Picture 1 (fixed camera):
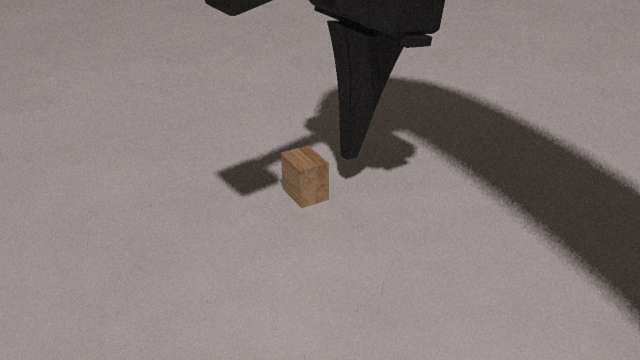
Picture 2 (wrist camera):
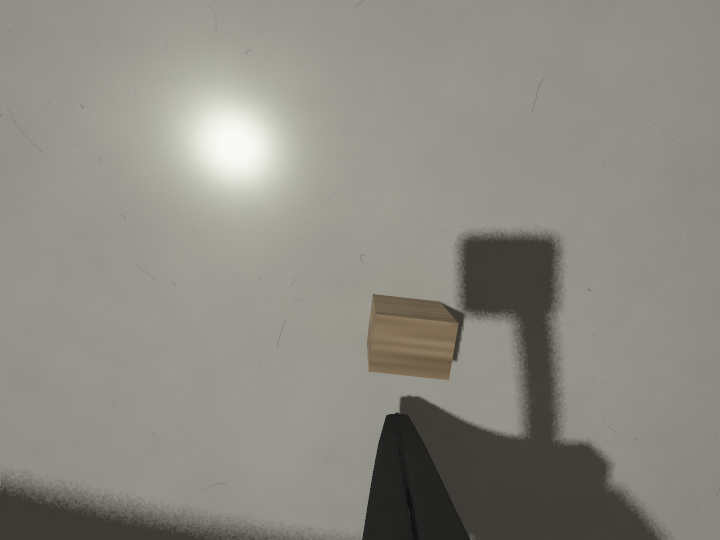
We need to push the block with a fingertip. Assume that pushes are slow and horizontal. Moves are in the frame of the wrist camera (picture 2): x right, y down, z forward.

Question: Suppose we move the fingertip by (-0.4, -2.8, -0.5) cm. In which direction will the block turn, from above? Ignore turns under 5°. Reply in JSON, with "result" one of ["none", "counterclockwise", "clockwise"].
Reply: {"result": "clockwise"}
